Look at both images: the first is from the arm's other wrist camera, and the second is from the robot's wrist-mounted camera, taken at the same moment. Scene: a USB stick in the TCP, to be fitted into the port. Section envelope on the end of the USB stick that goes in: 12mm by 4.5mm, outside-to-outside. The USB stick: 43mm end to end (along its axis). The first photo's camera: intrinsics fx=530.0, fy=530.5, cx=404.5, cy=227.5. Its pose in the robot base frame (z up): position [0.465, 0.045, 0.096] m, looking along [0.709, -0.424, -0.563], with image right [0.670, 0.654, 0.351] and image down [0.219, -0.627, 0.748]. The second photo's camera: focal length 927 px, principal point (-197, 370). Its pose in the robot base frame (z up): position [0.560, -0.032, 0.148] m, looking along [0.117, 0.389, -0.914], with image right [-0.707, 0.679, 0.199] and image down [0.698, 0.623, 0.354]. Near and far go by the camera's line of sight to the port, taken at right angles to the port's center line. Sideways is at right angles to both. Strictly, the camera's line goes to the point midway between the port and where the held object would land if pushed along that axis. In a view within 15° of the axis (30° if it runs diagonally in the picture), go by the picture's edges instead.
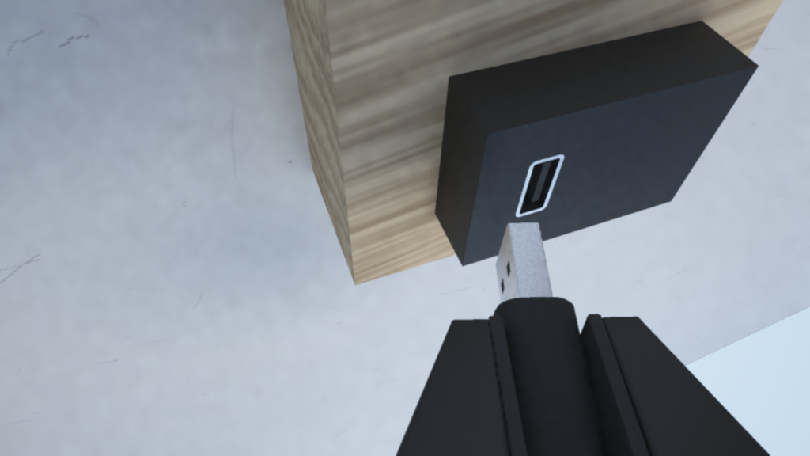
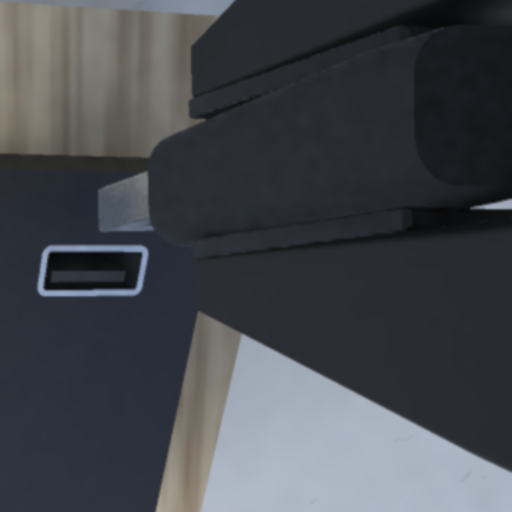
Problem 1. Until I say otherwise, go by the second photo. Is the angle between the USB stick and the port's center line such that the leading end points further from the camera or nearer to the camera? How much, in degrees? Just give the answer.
further, 10.8°
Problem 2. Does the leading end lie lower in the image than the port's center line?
no
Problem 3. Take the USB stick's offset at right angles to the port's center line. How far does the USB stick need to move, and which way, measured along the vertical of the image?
8.6 mm toward the bottom
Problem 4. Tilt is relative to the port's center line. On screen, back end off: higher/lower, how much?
Higher, 16.6°
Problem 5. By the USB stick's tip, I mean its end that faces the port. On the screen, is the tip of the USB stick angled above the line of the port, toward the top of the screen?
No
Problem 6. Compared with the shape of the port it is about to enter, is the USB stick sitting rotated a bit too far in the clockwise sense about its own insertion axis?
No
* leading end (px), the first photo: (515, 244)
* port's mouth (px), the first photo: (538, 187)
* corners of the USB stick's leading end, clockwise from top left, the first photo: (507, 221), (539, 221), (523, 263), (495, 264)
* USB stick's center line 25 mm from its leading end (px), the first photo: (543, 415)
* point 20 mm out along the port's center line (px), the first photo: (607, 285)
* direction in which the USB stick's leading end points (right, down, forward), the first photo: [-0.02, -0.83, 0.55]
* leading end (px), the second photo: (150, 209)
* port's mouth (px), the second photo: (93, 270)
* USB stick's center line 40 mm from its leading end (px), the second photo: (469, 117)
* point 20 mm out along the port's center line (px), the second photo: (190, 322)
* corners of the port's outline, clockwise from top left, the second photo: (48, 250), (143, 251), (136, 289), (42, 290)
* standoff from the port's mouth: 9.1 mm
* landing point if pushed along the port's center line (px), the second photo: (107, 194)
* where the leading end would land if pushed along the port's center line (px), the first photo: (489, 200)
